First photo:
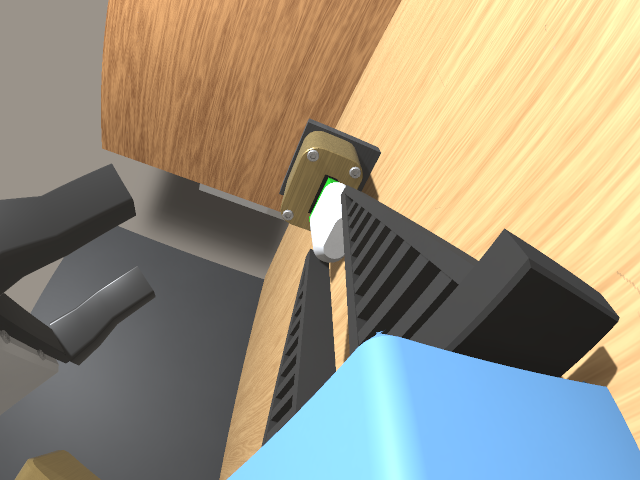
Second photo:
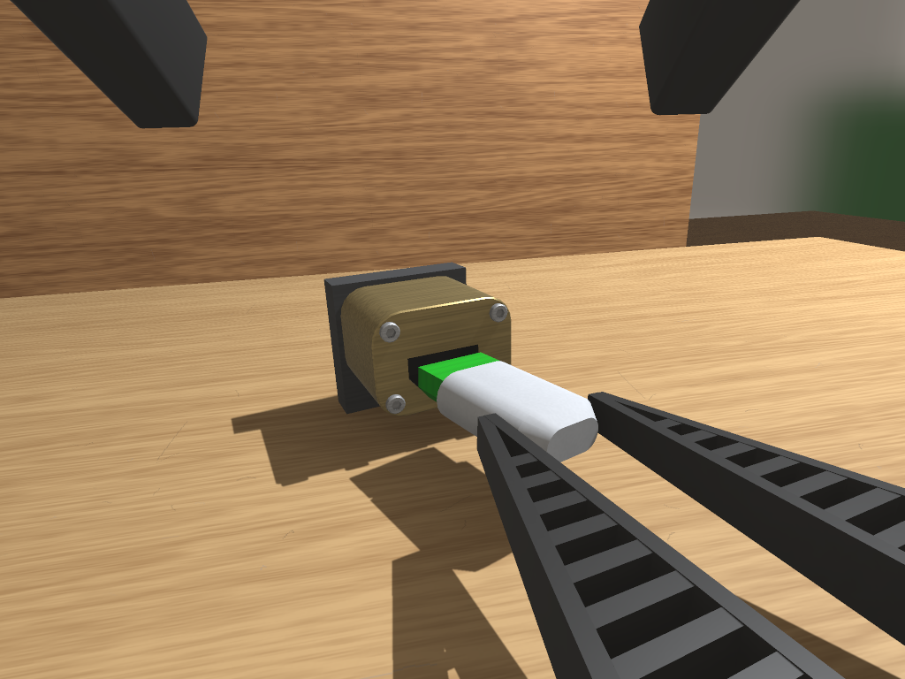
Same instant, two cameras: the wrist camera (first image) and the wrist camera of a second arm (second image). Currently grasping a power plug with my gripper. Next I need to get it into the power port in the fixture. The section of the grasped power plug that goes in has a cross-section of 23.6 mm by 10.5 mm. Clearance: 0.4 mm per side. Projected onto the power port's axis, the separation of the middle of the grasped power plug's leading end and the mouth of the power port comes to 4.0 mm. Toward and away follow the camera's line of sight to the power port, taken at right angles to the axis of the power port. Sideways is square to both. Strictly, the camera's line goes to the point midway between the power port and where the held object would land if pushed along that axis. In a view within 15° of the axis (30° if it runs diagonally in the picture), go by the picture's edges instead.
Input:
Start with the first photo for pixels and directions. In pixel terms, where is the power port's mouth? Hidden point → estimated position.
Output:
(326, 197)
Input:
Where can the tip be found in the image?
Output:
(327, 201)
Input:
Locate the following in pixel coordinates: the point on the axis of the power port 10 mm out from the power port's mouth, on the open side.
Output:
(326, 206)
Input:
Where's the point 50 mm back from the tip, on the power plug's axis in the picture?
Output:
(340, 238)
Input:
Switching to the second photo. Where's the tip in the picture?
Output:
(450, 375)
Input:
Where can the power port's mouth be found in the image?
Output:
(444, 367)
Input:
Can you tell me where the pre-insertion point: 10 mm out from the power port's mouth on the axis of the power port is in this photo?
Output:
(458, 378)
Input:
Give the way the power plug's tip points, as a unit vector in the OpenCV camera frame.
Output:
[-0.59, -0.26, 0.77]
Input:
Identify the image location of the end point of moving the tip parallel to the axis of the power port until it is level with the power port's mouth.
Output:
(444, 370)
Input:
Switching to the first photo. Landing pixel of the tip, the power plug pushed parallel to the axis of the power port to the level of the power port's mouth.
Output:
(327, 198)
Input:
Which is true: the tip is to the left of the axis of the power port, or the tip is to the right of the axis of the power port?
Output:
right
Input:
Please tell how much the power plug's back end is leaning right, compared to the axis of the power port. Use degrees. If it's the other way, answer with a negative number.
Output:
5
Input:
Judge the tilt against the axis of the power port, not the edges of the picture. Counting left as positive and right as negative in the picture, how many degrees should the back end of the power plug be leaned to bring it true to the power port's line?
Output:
5°
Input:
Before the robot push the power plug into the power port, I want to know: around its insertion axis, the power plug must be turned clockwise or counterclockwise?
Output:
Counterclockwise
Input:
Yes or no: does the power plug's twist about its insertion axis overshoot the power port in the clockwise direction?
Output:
Yes
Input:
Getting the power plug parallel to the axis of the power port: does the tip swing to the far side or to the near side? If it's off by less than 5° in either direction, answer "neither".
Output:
near side
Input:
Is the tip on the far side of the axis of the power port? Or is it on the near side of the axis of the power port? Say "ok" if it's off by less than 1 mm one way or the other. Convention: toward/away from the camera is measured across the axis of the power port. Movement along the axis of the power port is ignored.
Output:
ok
